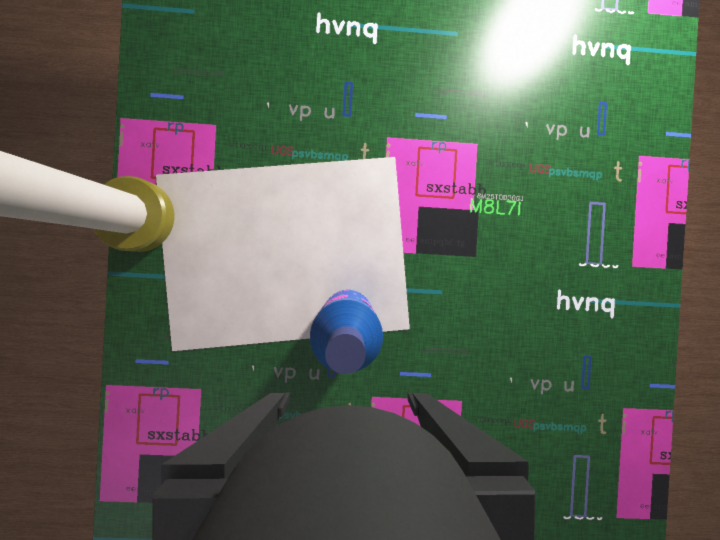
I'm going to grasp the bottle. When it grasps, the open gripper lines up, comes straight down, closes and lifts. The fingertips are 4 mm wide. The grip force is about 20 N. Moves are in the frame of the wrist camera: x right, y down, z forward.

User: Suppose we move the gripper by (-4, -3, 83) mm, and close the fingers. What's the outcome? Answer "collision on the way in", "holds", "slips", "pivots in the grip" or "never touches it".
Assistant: holds

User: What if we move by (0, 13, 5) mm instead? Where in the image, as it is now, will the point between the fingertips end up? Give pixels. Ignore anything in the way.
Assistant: (349, 417)

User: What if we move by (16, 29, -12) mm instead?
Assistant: (384, 473)

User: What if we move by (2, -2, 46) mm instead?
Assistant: (355, 362)

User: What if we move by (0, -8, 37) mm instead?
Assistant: (351, 357)
